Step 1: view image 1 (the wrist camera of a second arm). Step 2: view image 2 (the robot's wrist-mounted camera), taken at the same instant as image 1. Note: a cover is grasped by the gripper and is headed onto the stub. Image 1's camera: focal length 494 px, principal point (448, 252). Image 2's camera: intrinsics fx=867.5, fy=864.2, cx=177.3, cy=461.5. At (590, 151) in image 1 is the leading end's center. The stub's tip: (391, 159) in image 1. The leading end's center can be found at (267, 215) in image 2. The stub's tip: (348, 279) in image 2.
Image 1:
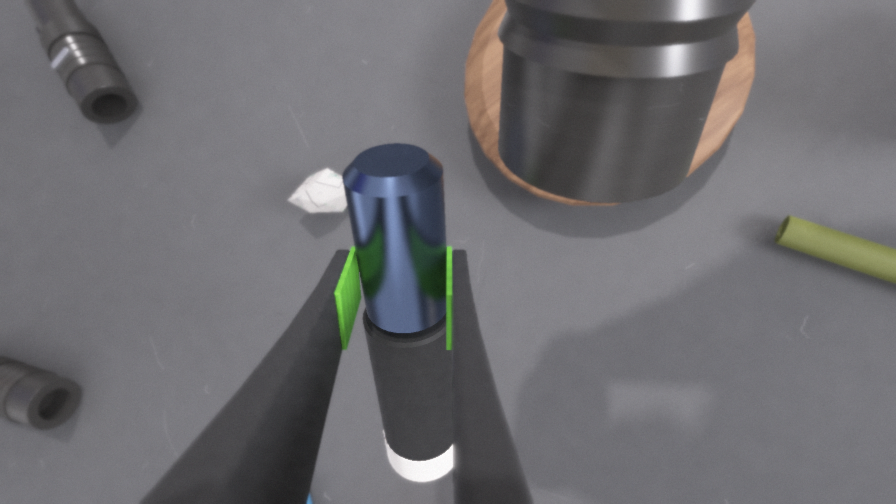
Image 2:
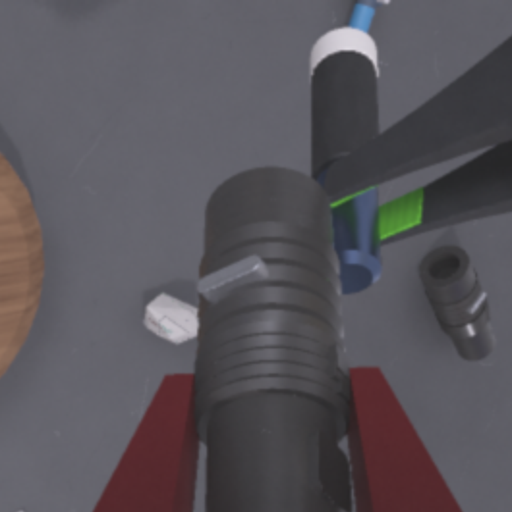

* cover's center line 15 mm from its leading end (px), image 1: (611, 42)
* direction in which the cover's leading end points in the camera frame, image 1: [0.02, 0.76, 0.65]
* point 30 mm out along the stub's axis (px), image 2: (350, 389)
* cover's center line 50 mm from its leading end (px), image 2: (271, 414)
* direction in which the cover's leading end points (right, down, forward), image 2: [0.04, -0.86, 0.50]
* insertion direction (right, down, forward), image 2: [0.07, -0.89, 0.45]
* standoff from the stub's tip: 1.0 mm
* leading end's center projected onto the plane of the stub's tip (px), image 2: (267, 212)
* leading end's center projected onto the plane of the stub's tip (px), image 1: (589, 157)
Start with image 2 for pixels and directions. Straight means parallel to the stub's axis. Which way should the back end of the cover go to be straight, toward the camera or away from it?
Away from the camera, by 3°.
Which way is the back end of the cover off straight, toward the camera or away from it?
Toward the camera, by 3°.
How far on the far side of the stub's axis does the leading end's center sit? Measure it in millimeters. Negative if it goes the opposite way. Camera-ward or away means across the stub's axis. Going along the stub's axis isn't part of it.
-22.8
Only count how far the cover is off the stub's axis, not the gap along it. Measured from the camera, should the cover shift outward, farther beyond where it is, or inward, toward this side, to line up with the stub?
Outward
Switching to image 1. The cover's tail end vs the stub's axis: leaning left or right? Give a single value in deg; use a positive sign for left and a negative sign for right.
-1
